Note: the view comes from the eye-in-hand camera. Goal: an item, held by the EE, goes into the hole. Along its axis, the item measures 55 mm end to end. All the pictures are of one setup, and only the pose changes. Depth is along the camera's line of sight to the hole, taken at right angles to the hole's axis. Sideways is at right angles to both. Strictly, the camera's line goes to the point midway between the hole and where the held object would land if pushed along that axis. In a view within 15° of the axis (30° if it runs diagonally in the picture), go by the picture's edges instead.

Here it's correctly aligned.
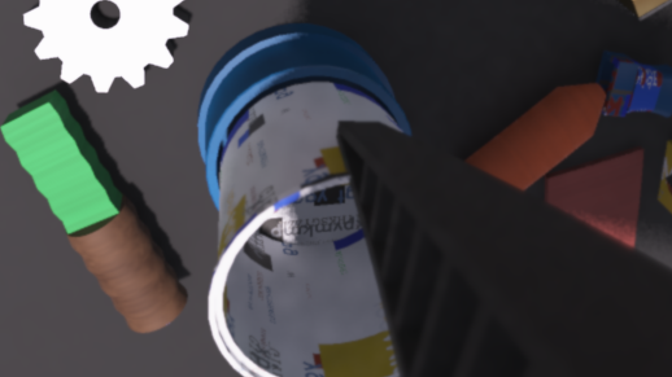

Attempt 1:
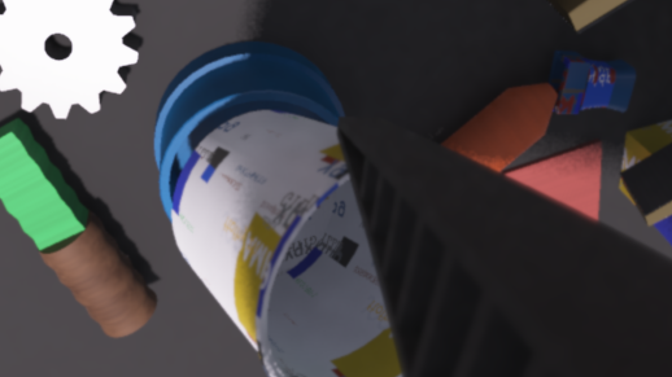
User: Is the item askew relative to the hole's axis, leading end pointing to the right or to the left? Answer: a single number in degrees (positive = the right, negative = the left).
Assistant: -23
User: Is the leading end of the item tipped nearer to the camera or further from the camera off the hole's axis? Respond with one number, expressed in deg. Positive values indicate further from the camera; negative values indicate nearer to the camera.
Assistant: 8

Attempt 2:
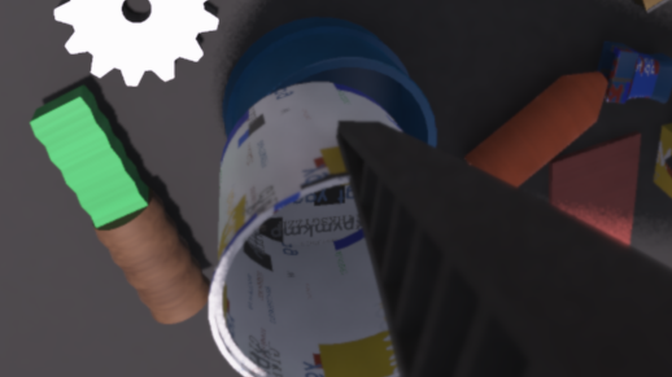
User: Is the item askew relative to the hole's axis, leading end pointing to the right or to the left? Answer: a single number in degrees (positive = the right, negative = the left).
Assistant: 2
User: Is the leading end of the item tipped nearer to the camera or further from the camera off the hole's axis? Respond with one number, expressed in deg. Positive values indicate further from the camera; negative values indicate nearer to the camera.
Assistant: 2

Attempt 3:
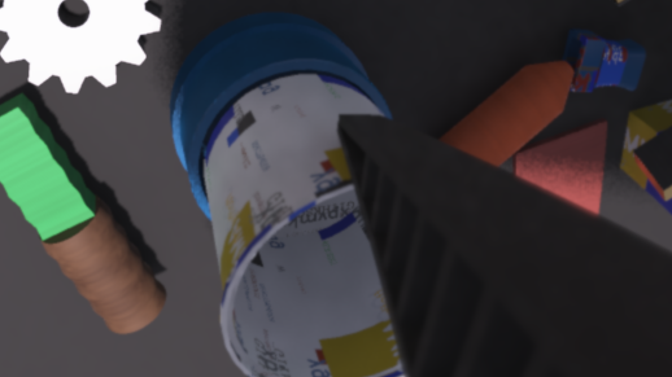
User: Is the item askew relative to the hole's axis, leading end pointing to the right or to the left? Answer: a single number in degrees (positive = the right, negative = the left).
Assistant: 0
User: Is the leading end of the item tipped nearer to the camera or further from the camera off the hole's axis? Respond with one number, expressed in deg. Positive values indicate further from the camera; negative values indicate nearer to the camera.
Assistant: 0

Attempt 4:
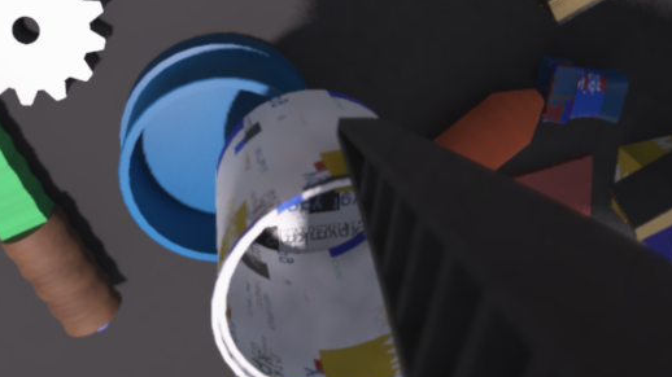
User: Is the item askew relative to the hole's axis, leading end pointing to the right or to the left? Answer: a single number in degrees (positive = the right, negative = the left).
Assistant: -2
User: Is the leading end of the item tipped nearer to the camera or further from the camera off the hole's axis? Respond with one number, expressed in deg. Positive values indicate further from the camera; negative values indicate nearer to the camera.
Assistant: 1

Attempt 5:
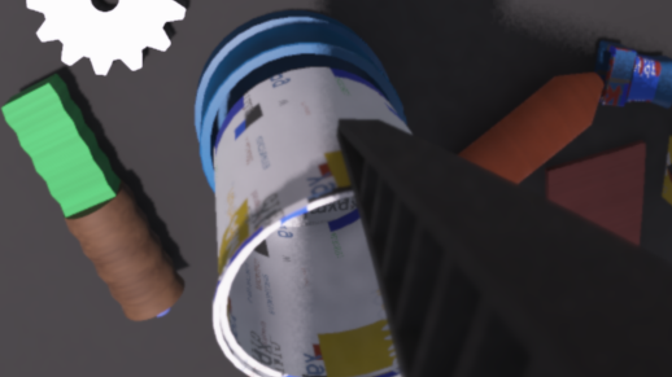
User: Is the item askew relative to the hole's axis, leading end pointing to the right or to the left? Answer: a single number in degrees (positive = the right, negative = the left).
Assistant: -1
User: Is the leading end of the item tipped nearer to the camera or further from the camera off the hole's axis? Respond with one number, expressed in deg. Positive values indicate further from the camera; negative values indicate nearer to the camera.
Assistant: -10
